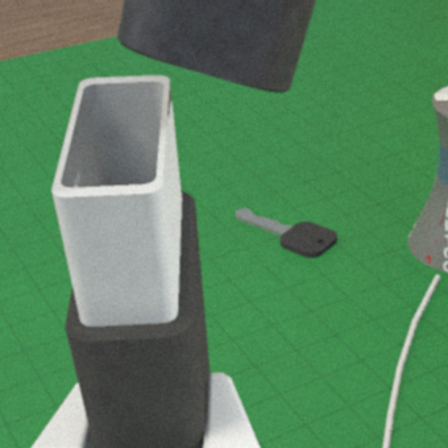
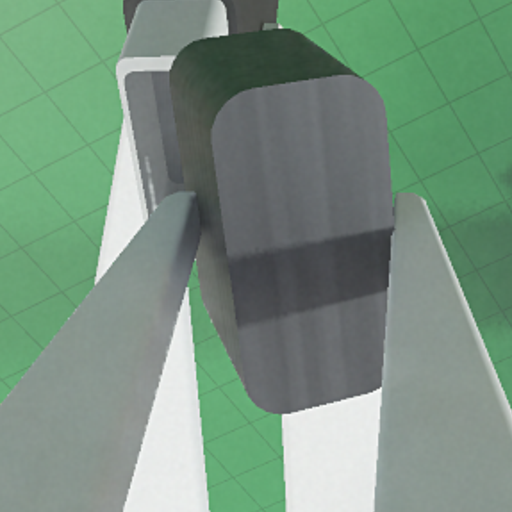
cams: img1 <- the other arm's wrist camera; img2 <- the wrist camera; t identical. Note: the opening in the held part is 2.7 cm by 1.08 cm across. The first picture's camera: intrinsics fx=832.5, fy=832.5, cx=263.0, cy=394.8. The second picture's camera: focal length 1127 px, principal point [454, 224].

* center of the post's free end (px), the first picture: [116, 129]
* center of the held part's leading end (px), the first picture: [202, 43]
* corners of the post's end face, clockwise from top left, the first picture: [80, 78], [170, 74], [161, 192], [49, 197]
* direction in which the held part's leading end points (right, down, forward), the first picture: [-0.28, 0.83, 0.48]
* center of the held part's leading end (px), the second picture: [258, 180]
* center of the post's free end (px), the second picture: [179, 164]
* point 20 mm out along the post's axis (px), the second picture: [155, 272]
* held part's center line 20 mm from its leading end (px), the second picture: [311, 249]
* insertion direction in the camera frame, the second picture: [-0.08, -0.57, 0.82]
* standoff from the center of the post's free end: 7 mm
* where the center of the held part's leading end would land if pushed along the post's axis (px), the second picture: [262, 144]
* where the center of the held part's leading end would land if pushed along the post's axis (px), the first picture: [207, 116]
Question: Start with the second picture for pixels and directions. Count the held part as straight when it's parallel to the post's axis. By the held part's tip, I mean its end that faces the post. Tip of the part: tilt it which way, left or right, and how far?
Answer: 14° to the right
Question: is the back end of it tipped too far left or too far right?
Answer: right
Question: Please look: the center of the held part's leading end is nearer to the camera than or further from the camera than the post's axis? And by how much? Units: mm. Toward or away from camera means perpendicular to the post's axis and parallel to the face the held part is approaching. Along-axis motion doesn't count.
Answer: nearer, 4 mm
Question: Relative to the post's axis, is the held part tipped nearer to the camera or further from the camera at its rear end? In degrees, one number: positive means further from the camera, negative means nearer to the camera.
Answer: -16
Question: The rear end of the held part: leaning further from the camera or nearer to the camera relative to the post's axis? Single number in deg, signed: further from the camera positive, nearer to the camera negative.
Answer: -16
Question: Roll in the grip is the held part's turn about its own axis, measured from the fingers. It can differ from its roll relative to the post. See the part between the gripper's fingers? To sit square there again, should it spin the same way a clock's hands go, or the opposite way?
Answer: It should spin the same way as a clock's hands, by 3°.
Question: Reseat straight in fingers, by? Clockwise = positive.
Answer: +3°
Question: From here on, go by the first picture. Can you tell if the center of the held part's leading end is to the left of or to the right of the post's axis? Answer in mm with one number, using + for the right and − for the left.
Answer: 9
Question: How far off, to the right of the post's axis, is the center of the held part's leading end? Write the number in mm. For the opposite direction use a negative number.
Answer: 9
